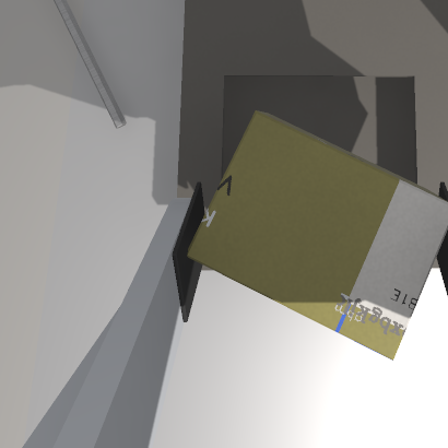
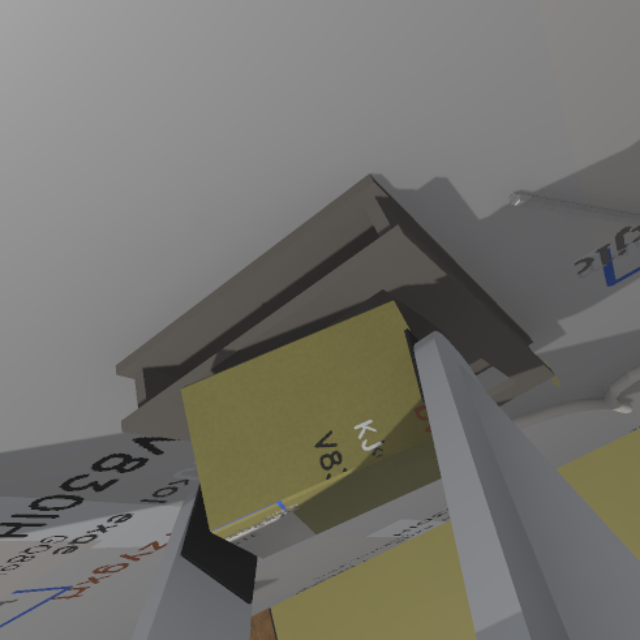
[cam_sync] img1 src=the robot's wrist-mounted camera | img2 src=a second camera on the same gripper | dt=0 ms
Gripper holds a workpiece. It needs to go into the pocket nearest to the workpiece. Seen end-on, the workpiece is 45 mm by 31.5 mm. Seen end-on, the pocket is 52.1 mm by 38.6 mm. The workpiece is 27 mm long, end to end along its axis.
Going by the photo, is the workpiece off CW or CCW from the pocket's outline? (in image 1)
It's off 25° CW.
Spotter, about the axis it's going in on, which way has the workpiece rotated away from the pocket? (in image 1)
Clockwise
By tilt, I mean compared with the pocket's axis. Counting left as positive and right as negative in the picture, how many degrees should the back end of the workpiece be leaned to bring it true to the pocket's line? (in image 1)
-2°
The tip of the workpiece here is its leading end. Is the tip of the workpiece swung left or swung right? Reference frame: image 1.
It's swung right.
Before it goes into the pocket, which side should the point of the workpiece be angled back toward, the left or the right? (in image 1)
It should be angled back toward the left.
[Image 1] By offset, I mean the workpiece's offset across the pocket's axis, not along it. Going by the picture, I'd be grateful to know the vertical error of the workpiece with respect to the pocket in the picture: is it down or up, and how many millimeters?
Down, 14.8 mm
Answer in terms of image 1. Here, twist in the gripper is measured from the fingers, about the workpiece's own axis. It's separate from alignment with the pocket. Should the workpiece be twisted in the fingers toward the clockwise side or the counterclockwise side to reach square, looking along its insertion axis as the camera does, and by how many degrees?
the counterclockwise side, 25 degrees
